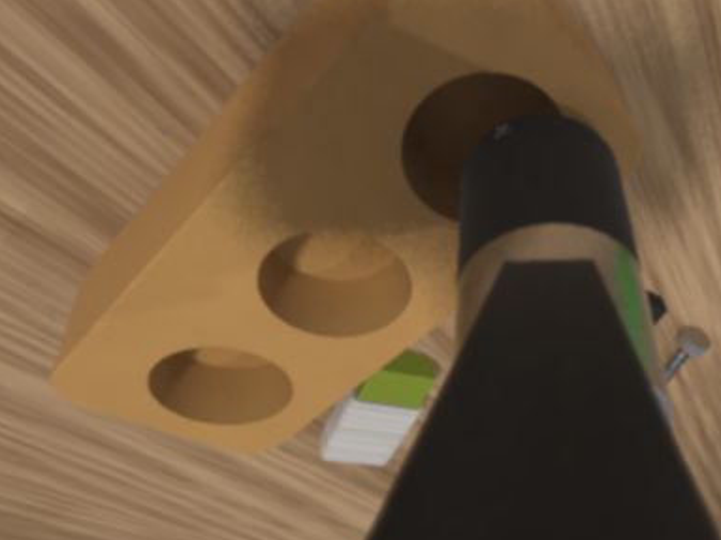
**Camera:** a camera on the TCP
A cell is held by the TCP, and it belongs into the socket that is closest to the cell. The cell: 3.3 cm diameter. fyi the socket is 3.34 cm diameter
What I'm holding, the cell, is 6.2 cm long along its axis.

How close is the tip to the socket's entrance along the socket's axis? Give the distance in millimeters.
2 mm
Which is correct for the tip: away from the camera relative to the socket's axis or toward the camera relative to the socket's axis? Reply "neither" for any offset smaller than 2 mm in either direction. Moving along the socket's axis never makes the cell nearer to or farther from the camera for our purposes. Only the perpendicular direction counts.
away
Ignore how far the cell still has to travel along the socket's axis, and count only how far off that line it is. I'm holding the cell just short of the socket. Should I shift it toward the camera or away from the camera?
I should shift it toward the camera.
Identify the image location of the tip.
[541, 188]
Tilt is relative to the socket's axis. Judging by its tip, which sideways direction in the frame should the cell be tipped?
Left
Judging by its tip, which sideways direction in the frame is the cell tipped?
Right
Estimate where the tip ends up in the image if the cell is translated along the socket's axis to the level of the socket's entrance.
[538, 181]
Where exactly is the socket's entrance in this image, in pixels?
[487, 157]
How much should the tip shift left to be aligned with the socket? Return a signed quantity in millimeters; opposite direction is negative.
9
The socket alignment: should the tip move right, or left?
left
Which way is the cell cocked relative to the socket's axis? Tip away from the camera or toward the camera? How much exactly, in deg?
3 deg away
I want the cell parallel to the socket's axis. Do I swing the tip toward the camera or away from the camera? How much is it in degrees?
3 deg toward
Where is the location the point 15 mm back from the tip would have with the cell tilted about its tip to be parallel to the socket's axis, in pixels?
[556, 236]
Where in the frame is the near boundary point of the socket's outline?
[461, 76]
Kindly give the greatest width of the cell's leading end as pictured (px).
159
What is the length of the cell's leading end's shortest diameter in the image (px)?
137
